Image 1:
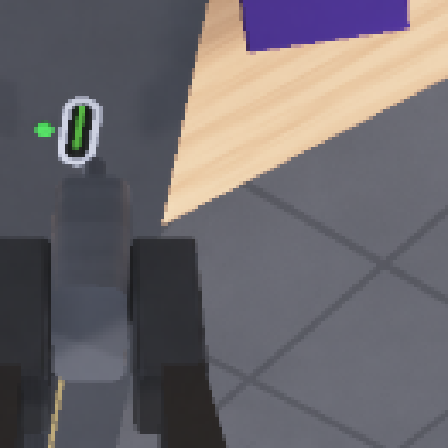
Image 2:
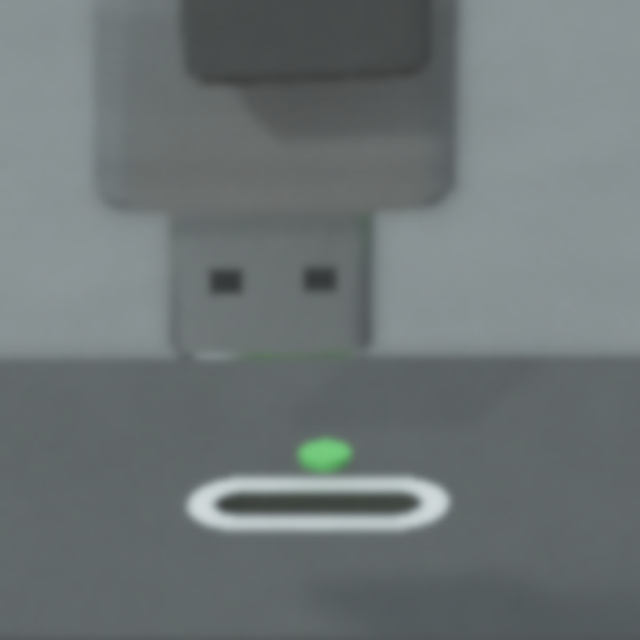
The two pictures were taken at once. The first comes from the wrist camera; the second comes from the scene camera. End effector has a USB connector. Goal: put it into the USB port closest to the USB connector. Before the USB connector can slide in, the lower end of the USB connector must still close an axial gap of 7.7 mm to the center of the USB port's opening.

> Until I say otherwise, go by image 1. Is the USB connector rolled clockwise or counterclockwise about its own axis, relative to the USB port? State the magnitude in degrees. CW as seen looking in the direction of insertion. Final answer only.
Counterclockwise, 7 deg
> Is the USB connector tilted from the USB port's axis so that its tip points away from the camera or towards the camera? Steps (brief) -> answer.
If it were straight, the USB connector would be seen about 41° from end-on
It's seen about 38° from end-on
Its rear end leans 41 - 38 = 3° towards the camera, so its tip points away from the camera
Answer: Away
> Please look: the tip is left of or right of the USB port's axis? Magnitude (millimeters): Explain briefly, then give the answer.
Tip at (95, 185), USB port at (79, 131)
Gap along the axis ≈ 7.7 mm
Pushed straight in, it lands at (94, 142)
Its miss has a component of 15.5 px right
Scale that way ≈ 8.35 px/mm
Offset = 15.5 / 8.35 = 1.9 mm
Answer: Right, 1.9 mm
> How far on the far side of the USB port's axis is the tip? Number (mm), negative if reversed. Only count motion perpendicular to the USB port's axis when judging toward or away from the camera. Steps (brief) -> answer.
Image 1: tip at (95, 185), USB port at (79, 131)
Image 2: tip at (270, 348), USB port at (318, 504)
Let g be the gap along the axis, d the offset away from image 1's camera, and s the offset to the right in image 1
s ≈ 1.9 mm
In image 1 it looks 6.1 mm out along the axis: 0.62 g + 0.78 d - 0.01 s = 6.1
In image 2 it looks 6.2 mm out along the axis: 0.91 g - 0.01 d - 0.42 s = 6.2
Solving: g = 7.7 mm, d = 1.7 mm
Answer: 1.7
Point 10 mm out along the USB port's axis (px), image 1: (78, 186)
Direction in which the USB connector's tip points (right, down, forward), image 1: [0.03, -0.53, 0.85]
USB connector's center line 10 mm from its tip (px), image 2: (271, 108)
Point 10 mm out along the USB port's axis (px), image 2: (309, 274)
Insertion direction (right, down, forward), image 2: [0.04, 0.95, 0.31]
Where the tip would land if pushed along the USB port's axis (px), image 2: (278, 526)
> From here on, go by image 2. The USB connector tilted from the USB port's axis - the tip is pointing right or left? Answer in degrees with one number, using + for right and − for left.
-2
